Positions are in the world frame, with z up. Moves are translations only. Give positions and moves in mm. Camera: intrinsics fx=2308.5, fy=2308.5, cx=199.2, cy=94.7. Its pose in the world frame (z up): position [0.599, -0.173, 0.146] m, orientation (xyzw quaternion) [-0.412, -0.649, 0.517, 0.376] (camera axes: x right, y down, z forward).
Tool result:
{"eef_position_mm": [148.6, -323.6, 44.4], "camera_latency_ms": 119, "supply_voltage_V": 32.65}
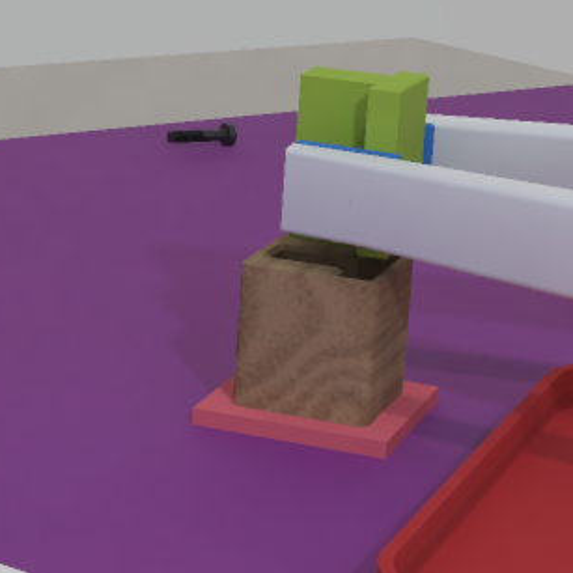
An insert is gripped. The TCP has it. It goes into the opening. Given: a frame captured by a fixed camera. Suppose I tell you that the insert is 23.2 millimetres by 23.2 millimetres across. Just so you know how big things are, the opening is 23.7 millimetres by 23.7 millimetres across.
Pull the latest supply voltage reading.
32.65 V
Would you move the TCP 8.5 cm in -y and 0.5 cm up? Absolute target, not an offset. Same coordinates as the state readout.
[148.6, -408.6, 49.4]
